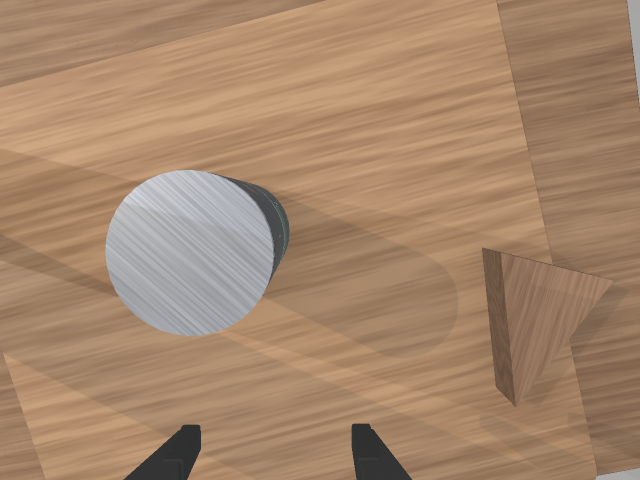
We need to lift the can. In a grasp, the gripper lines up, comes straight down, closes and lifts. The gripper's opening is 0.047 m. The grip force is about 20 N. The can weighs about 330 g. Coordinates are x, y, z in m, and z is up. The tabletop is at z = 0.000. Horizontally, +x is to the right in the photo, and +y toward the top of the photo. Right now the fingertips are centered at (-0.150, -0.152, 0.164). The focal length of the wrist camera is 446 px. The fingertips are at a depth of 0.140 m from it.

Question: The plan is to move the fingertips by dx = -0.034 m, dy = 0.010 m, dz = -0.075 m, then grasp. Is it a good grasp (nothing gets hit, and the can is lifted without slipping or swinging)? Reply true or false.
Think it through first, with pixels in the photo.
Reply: Open fingertips: (168, 334) and (267, 333)
Their height above the table: 0.088 m
Way in: clear.
Between the pads: nothing. They close 0.007 m to the side of it.
Answer: false
